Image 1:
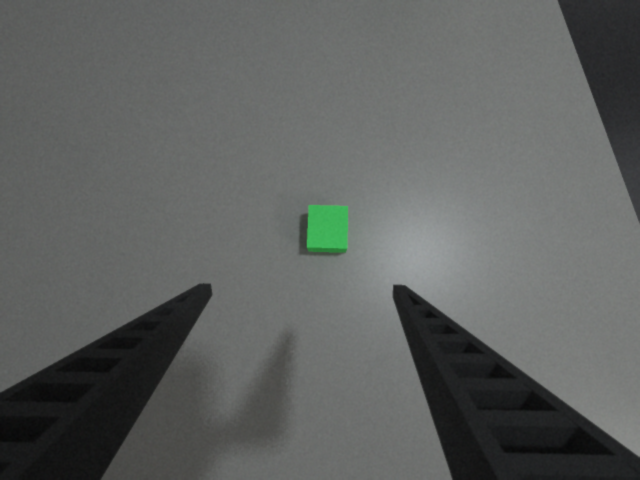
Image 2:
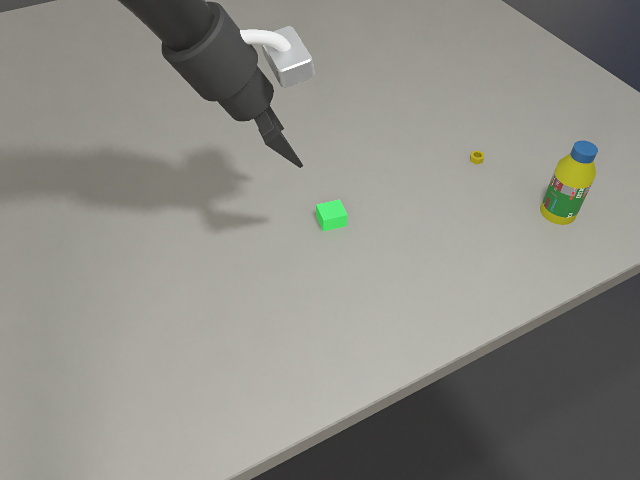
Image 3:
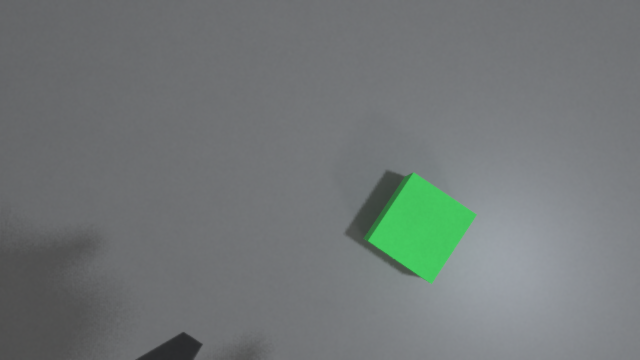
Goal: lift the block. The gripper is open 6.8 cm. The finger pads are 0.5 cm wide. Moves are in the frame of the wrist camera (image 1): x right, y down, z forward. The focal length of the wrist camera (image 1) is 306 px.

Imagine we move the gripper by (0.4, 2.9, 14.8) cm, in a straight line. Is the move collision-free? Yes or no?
No

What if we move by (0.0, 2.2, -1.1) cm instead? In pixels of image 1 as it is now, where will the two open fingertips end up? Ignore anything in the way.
(200, 359) and (400, 362)

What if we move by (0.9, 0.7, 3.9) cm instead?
(255, 290) and (391, 291)

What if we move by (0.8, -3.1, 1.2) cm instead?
(241, 211) and (405, 211)

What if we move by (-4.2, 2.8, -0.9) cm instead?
(80, 374) and (274, 377)
